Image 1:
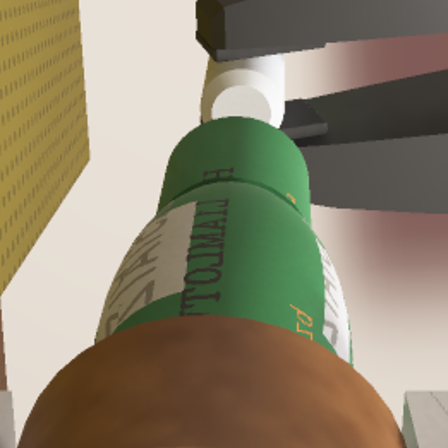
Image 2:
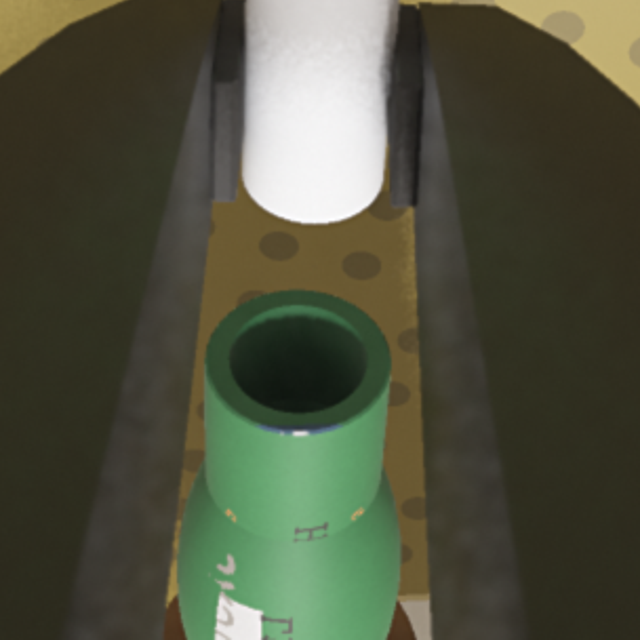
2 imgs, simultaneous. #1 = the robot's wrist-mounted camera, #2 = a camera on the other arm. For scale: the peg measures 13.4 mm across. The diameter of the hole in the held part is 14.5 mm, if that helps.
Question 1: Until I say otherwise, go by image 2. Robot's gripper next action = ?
It's lined up and straight, so slide it straight on.
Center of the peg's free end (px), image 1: [241, 113]
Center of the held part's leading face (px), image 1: [236, 181]
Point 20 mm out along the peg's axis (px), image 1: [236, 167]
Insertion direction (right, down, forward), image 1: [0.06, -0.29, 0.96]
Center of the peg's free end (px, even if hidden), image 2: [311, 185]
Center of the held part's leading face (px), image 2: [298, 358]
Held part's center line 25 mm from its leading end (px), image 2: [292, 500]
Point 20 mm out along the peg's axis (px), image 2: [304, 322]
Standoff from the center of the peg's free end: 25 mm
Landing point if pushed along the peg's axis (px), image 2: [308, 187]
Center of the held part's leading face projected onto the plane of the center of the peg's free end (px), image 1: [242, 111]

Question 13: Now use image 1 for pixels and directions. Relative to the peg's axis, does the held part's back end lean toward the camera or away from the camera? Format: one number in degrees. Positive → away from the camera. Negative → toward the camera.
0
